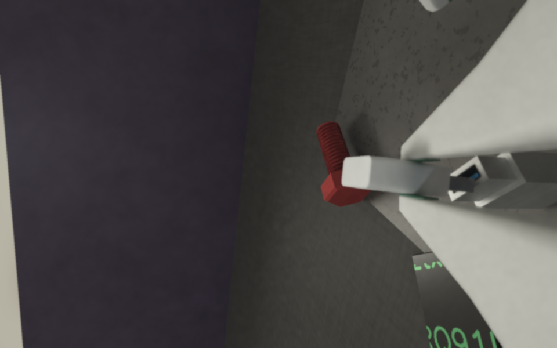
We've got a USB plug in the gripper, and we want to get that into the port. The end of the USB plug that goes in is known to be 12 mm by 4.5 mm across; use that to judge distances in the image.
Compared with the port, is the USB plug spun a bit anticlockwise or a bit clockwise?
clockwise
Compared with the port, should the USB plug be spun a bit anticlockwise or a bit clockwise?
anticlockwise
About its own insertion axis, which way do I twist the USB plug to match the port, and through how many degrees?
Counterclockwise, through 31 degrees.
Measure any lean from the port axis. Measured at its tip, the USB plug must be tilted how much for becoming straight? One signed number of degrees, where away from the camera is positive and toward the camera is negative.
+3°
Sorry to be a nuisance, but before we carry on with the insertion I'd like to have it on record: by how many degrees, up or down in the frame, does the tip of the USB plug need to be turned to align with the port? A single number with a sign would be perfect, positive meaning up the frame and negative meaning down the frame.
+4°
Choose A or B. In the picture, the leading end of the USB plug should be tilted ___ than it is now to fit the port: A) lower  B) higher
B
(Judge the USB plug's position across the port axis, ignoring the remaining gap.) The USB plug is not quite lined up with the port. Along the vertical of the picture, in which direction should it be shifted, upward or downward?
Upward
